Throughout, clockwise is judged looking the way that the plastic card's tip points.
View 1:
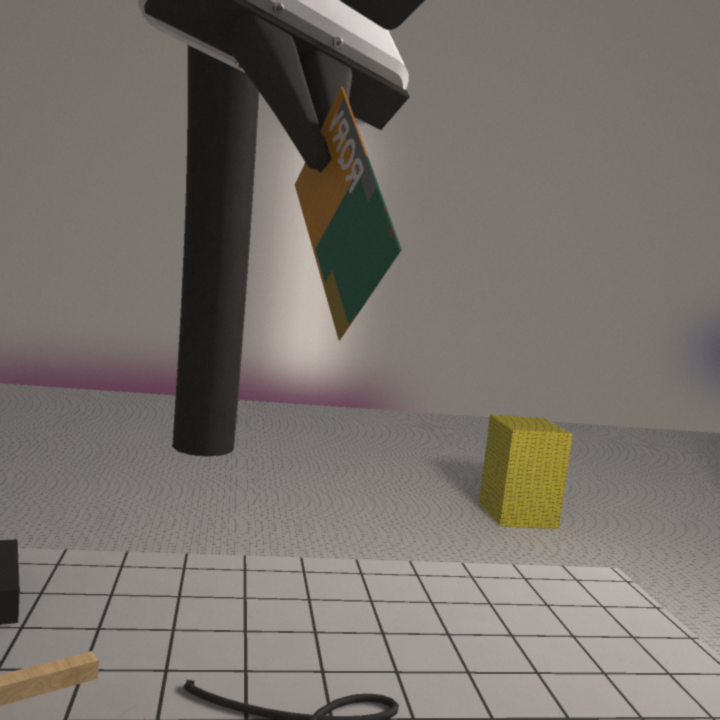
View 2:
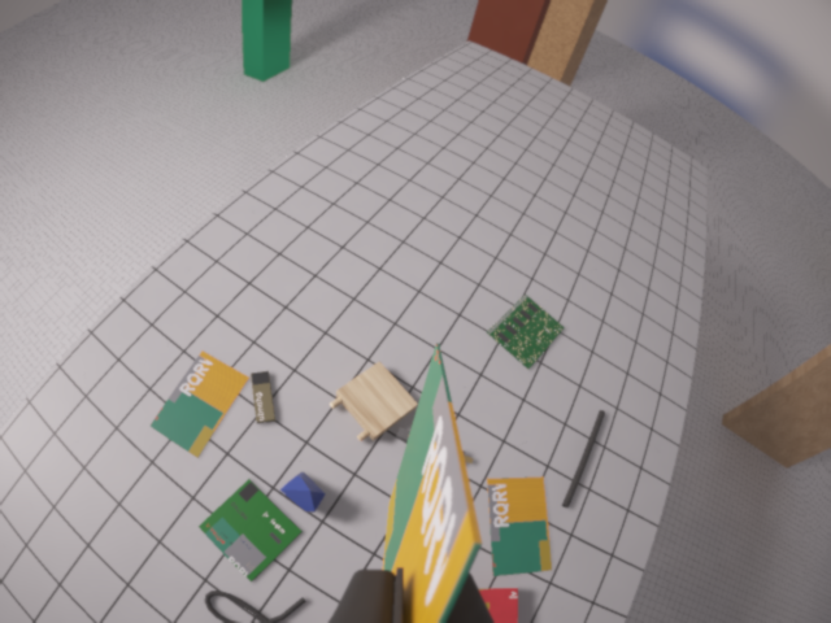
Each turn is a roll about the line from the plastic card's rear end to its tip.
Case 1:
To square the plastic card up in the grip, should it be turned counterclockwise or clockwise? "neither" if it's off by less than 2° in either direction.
counterclockwise
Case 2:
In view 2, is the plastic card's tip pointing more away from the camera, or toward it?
away
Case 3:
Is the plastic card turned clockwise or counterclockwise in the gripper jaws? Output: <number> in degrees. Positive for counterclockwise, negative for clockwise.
-14.5
